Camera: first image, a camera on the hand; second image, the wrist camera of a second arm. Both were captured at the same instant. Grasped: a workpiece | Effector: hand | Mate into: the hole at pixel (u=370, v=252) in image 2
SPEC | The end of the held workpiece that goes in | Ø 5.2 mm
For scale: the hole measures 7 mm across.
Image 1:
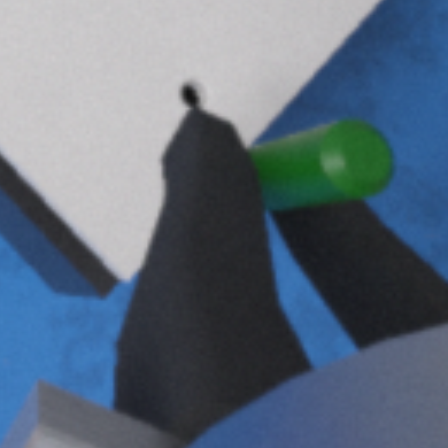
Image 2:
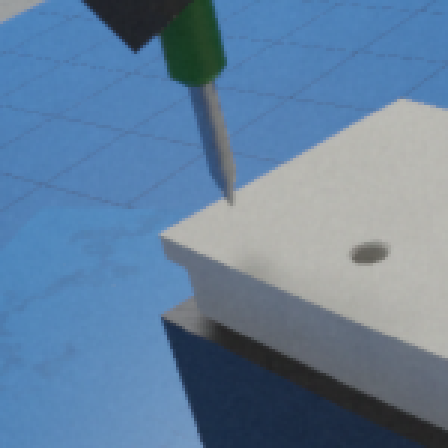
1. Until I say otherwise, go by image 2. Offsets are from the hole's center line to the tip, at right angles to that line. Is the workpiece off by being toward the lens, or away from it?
Away from the lens, 16.7 mm.
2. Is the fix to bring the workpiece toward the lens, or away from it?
Toward the lens, 16.7 mm.
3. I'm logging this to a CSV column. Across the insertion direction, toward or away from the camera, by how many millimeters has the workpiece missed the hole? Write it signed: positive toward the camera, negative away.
-16.7
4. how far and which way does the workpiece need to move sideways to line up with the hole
23.7 mm right
